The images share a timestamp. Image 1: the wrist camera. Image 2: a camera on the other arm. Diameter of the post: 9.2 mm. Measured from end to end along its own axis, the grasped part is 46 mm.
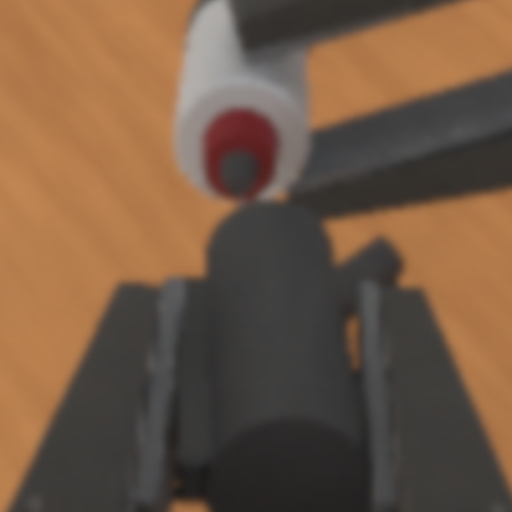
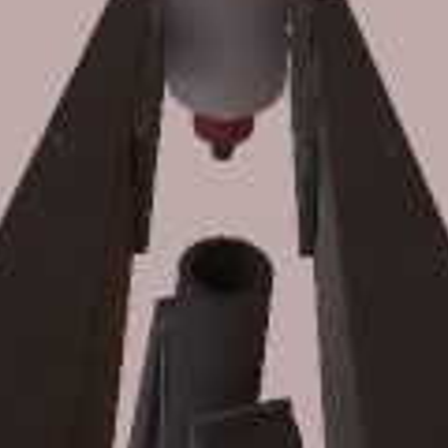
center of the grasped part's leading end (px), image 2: [225, 268]
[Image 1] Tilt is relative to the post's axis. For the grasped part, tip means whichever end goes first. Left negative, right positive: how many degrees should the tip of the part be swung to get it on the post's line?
2°
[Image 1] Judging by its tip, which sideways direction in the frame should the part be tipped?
Right
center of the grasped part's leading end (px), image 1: [269, 258]
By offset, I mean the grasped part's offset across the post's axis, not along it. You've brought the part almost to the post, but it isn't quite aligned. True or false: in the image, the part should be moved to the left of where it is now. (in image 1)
True
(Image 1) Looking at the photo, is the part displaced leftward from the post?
No
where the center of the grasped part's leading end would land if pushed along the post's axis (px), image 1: [270, 188]
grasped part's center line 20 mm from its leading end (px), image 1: [276, 345]
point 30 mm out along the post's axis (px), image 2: [215, 315]
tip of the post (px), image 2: [222, 154]
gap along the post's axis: 17.2 mm
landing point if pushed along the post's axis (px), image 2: [230, 172]
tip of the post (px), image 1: [238, 186]
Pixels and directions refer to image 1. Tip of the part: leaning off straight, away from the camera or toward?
Away
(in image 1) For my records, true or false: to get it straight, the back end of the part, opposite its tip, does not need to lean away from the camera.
False
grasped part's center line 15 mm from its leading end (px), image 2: [218, 350]
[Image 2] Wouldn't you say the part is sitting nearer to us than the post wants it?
Yes
